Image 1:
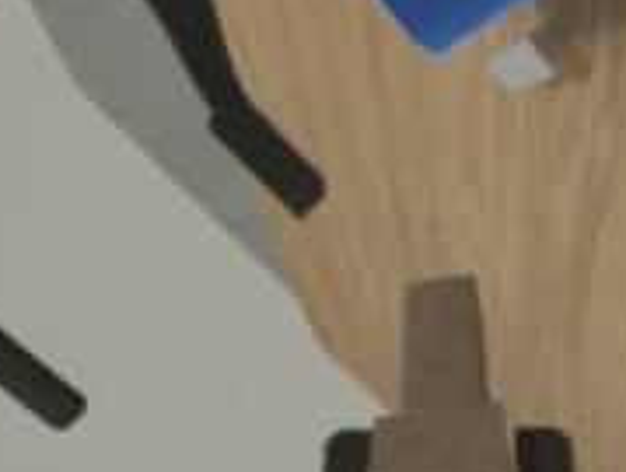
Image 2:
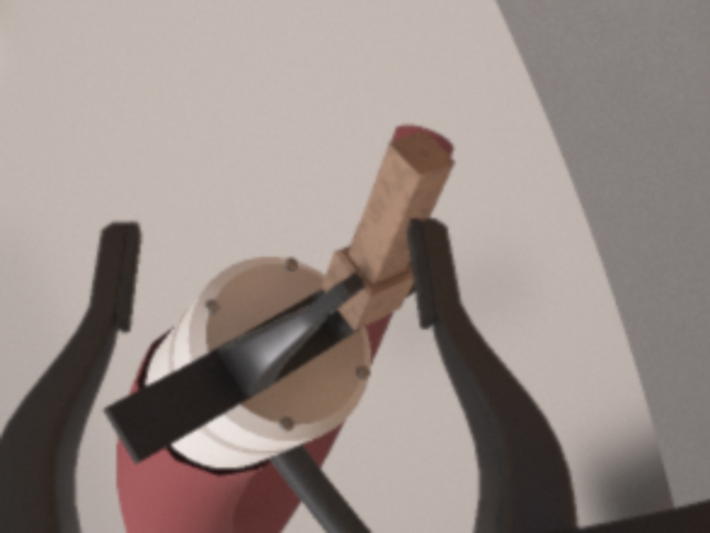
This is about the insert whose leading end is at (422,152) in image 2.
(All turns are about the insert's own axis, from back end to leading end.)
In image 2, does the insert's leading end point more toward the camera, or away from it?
toward

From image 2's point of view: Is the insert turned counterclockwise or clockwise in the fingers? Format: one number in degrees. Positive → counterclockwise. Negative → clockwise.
-8

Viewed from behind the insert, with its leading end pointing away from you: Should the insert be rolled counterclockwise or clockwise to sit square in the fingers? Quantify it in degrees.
clockwise, 8°

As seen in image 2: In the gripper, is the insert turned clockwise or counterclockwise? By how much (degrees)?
clockwise, 8°
